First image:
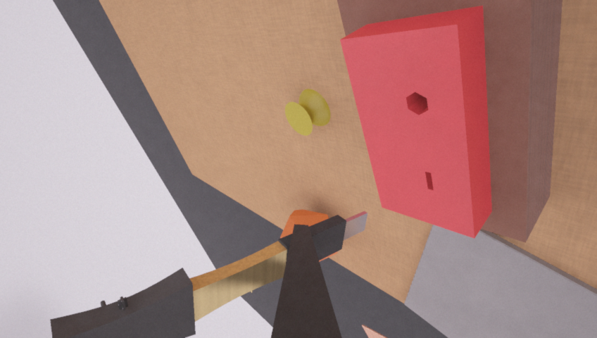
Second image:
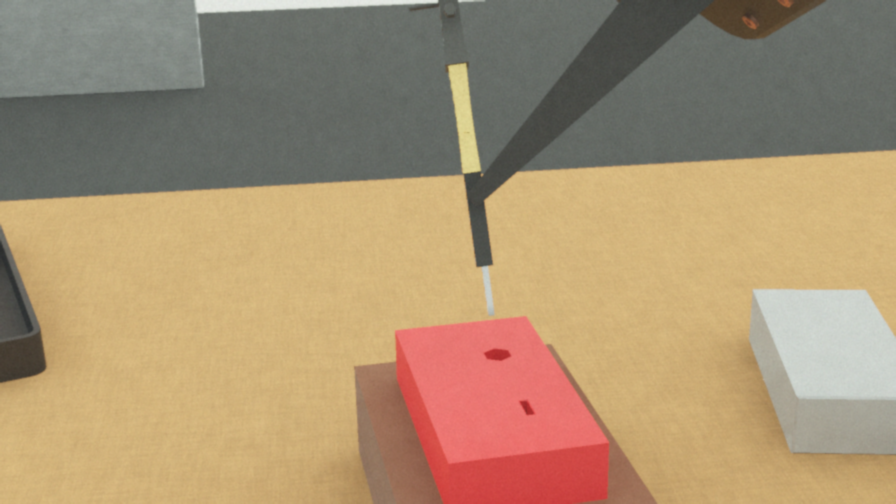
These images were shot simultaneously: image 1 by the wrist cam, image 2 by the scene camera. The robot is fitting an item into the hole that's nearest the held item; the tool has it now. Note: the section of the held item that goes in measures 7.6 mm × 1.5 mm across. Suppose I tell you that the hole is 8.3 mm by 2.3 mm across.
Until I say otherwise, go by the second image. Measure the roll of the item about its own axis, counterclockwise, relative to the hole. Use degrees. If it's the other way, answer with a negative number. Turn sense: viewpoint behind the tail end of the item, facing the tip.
-10.6
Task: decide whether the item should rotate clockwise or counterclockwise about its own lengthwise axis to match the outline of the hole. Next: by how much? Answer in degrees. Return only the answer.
10.6 degrees counterclockwise
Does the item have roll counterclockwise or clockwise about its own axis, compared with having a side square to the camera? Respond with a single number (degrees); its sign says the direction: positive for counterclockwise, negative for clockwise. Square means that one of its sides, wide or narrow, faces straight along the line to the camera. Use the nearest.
+1.1
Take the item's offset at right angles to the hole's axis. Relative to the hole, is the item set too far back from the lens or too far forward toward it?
Too far forward toward the lens, 2.5 mm.
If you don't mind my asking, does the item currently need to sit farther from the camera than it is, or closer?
farther
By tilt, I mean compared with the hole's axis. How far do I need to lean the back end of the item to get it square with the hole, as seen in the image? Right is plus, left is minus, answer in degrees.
7.6°
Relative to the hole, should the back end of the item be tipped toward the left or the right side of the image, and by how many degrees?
Toward the right side, 7.6 degrees
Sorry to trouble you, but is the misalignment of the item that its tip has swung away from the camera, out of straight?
No
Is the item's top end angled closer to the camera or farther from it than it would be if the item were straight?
It's angled farther from the camera.
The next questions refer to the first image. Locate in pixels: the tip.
(364, 220)
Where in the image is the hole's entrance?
(428, 181)
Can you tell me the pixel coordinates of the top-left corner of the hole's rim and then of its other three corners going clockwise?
(424, 171), (430, 173), (433, 190), (427, 189)
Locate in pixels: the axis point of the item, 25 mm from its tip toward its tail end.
(312, 244)
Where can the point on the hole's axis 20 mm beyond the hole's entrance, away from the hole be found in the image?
(401, 213)
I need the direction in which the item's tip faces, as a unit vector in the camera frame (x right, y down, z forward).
[0.78, -0.19, 0.60]
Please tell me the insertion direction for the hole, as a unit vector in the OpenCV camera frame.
[0.69, -0.53, 0.49]
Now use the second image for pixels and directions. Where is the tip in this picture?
(491, 314)
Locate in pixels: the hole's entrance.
(527, 407)
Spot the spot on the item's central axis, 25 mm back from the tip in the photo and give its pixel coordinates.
(478, 219)
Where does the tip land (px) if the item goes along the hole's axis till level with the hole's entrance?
(492, 411)
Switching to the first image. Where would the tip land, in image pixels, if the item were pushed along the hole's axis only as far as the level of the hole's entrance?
(406, 176)
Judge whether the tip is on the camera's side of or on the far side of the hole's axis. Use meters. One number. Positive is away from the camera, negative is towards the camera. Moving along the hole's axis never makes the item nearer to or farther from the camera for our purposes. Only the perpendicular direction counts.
+0.0060
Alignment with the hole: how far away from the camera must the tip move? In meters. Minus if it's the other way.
-0.0060
